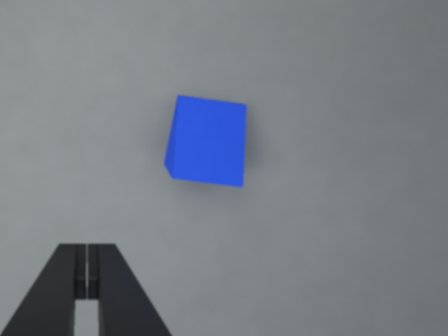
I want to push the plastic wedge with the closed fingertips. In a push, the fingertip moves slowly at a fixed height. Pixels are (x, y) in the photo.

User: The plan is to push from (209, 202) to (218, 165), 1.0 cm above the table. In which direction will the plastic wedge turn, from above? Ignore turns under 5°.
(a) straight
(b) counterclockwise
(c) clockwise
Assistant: b
